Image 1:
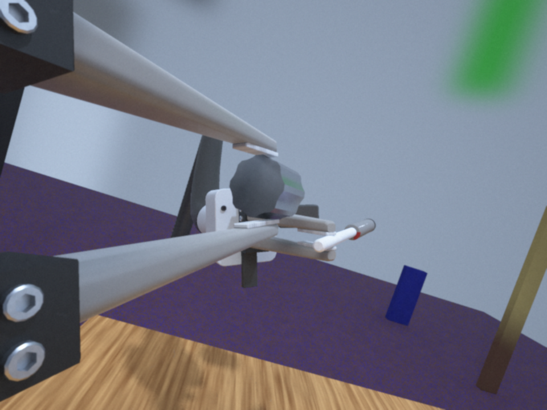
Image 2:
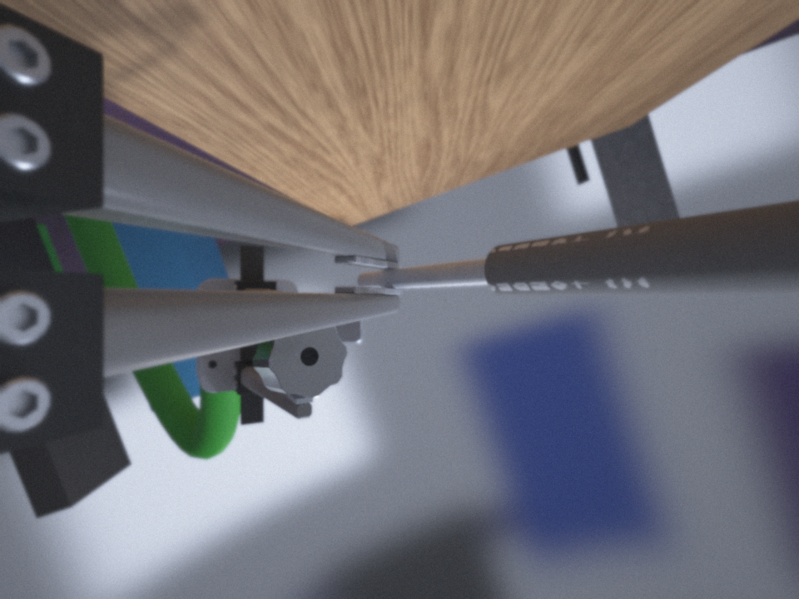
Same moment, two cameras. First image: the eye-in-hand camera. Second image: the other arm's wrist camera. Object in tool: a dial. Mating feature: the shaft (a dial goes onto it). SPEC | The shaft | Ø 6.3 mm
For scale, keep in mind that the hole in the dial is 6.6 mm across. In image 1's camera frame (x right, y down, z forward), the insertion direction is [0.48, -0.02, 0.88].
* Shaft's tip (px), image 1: (318, 246)
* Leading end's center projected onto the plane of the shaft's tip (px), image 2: (311, 357)
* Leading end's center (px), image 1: (279, 193)
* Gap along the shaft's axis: 2 mm
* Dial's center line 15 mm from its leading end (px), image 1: (264, 188)
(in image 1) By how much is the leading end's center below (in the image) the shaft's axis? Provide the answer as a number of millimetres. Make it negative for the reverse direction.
-29
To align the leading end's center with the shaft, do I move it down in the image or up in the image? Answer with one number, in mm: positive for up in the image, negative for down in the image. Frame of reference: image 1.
-29
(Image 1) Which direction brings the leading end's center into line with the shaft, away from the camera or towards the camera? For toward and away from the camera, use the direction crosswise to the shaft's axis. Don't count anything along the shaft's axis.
Towards
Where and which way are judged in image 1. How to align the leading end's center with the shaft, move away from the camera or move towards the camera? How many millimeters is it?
16 mm towards
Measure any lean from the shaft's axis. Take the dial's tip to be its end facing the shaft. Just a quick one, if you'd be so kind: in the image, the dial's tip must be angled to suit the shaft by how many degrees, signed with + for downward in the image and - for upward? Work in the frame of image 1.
-7°
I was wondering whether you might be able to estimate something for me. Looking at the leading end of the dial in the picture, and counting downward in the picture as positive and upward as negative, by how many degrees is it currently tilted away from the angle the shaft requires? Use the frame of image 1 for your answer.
+7°
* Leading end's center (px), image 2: (309, 356)
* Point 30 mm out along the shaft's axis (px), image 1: (293, 256)
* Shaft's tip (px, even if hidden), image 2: (364, 281)
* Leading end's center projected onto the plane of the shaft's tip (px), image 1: (280, 193)
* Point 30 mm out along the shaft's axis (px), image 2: (332, 283)
